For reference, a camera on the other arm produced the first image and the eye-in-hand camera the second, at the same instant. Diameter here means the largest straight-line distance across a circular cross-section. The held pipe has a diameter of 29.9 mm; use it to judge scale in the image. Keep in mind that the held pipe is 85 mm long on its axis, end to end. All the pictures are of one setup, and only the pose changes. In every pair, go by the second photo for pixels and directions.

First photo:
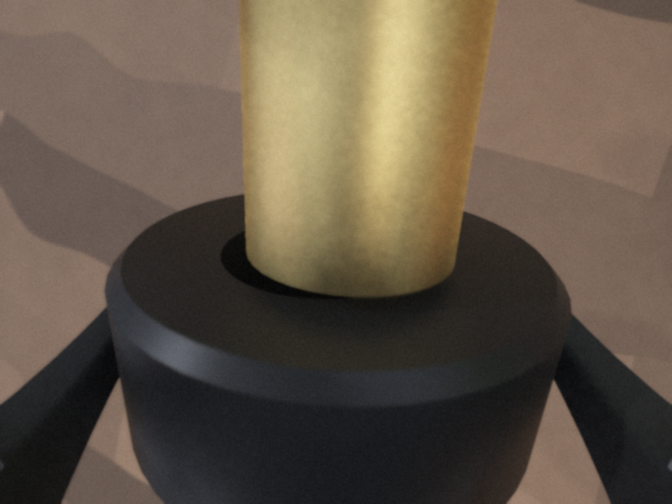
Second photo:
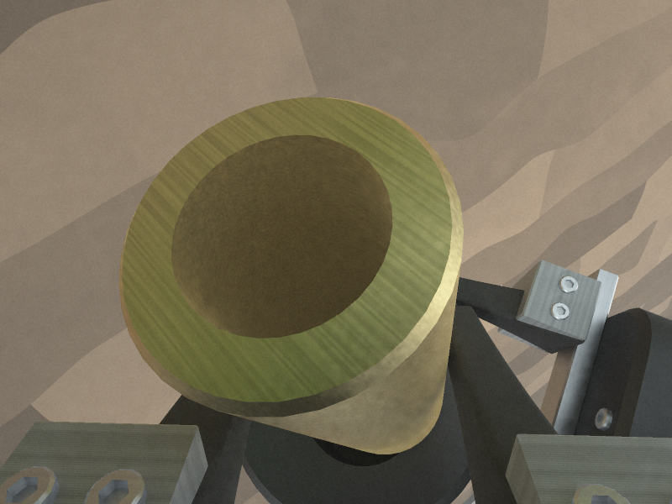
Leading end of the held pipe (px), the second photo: [381, 389]

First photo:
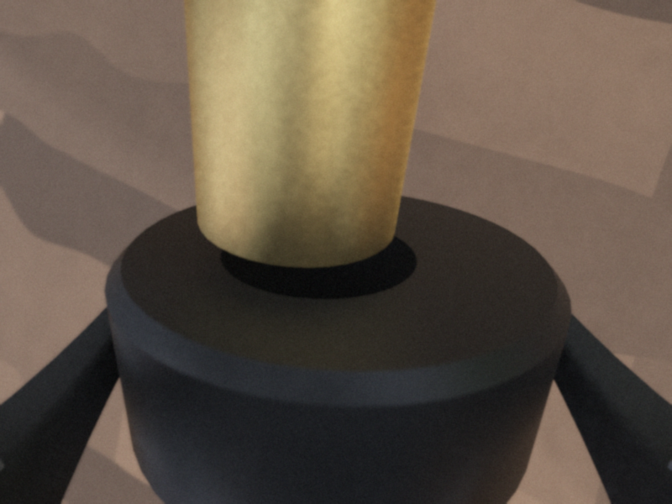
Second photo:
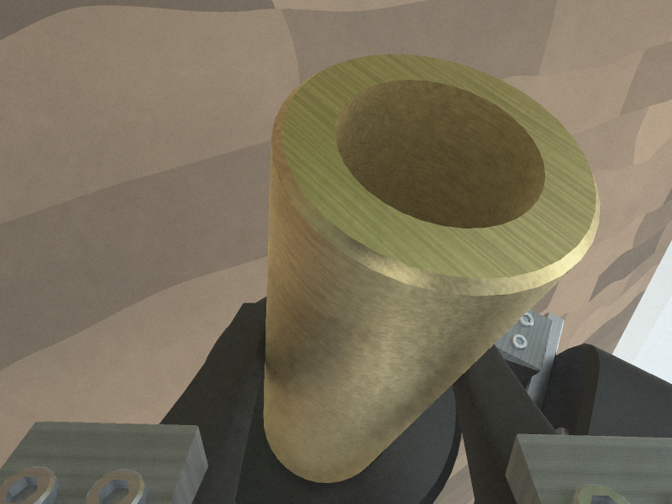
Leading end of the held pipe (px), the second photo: [325, 414]

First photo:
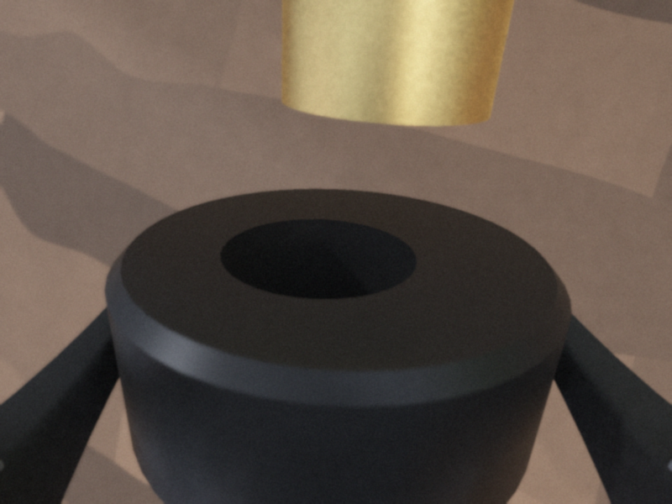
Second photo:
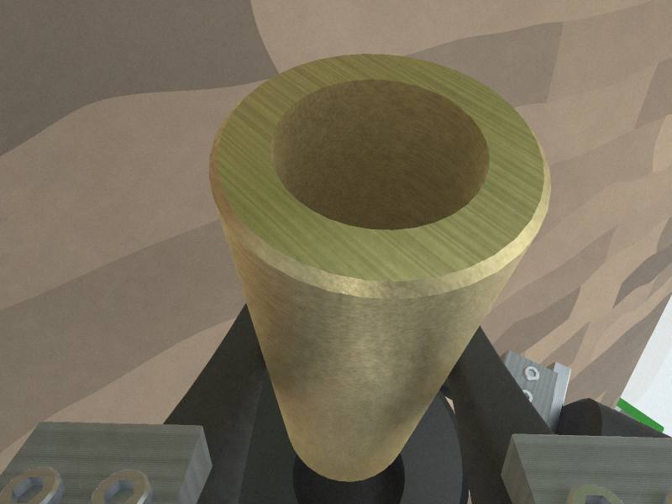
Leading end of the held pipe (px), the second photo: [347, 413]

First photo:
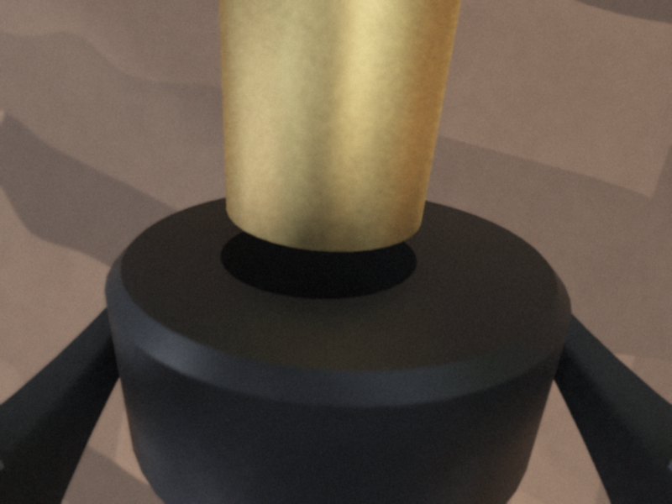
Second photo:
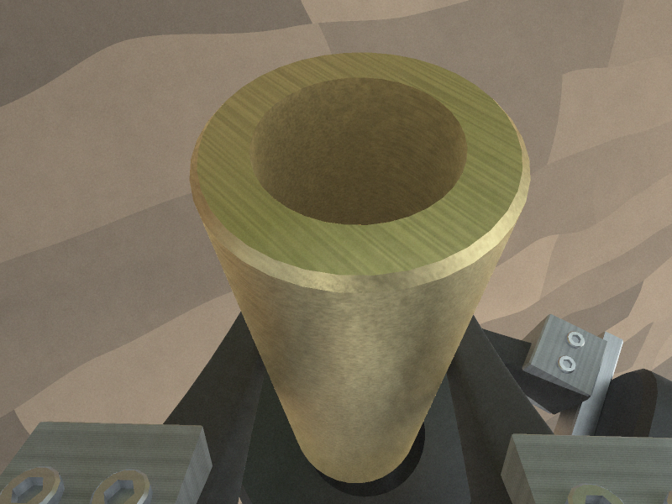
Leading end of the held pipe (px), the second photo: [354, 414]

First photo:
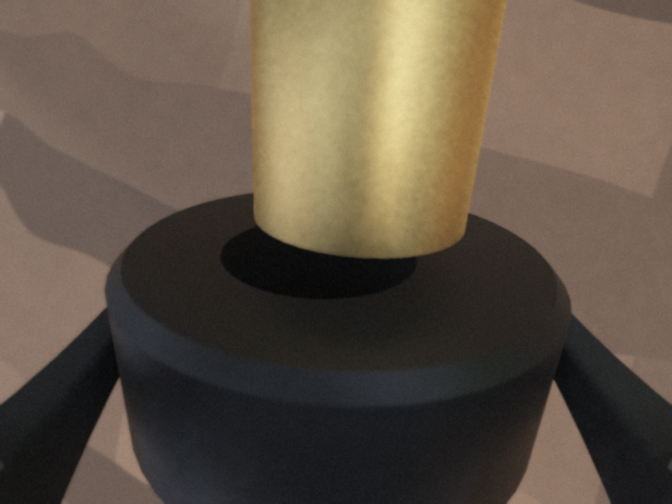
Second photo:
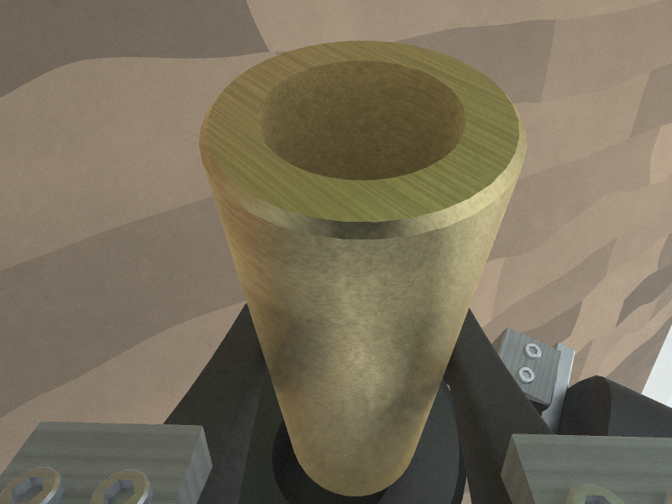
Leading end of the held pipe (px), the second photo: [353, 426]

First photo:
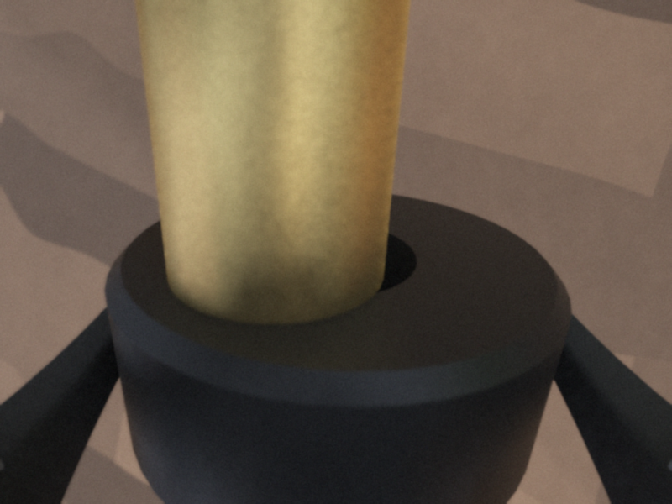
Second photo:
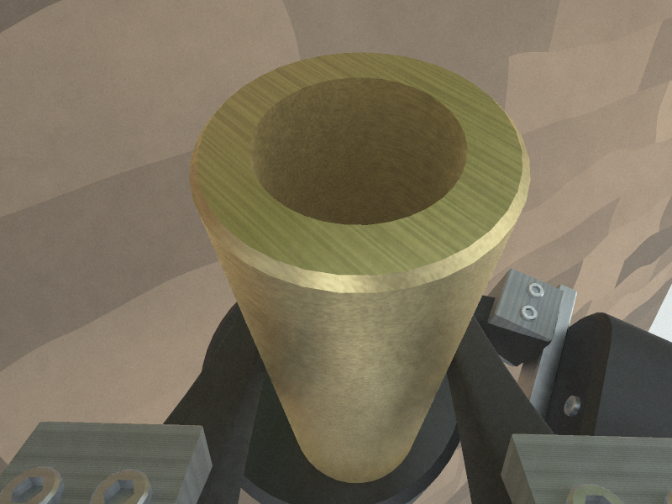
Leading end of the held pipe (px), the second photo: [354, 414]
